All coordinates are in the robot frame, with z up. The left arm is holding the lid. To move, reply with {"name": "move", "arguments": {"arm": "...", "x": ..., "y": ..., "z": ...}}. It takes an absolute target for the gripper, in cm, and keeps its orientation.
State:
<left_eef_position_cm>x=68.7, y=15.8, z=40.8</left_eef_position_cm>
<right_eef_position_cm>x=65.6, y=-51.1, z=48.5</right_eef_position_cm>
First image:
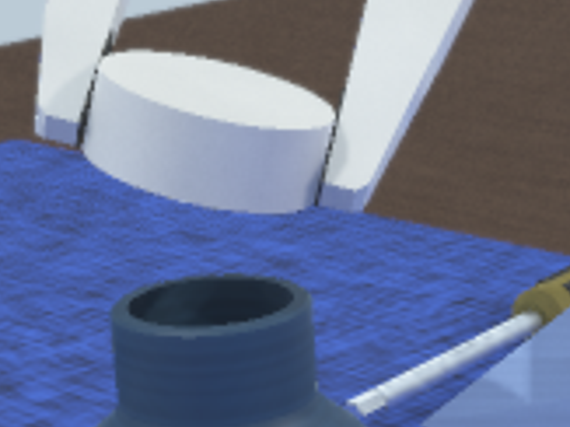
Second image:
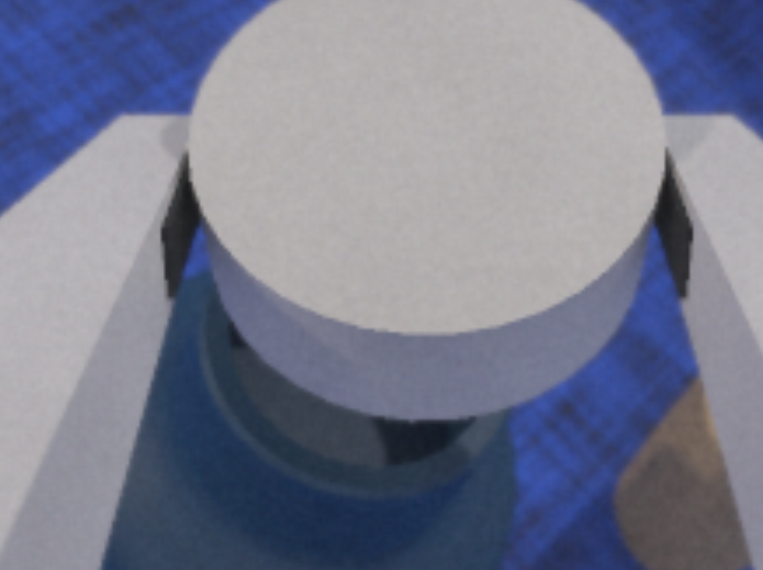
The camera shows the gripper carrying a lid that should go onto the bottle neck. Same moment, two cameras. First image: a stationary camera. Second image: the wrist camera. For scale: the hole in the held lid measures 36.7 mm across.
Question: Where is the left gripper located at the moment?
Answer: x=68.7, y=15.8, z=40.8
